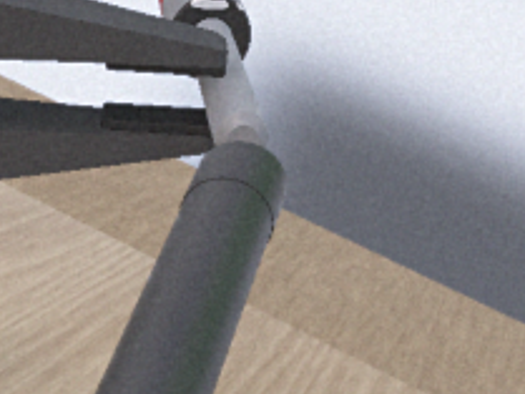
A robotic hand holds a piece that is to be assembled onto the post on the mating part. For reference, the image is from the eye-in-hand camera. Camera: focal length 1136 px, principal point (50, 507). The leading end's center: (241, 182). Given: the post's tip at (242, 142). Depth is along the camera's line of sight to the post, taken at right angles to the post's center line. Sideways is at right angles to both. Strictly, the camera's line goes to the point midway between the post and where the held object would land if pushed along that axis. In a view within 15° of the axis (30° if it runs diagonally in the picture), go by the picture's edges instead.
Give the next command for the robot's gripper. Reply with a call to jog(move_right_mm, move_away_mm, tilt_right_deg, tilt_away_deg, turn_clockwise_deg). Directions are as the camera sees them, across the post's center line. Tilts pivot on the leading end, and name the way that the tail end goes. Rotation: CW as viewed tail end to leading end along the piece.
jog(1.8, 0.8, 20, -2, 0)
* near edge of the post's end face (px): (237, 126)
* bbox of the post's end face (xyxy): [225, 125, 259, 158]
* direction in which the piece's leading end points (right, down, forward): [0.32, -0.70, 0.64]
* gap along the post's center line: 16 mm
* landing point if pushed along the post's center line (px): (229, 141)
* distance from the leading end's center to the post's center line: 2 mm
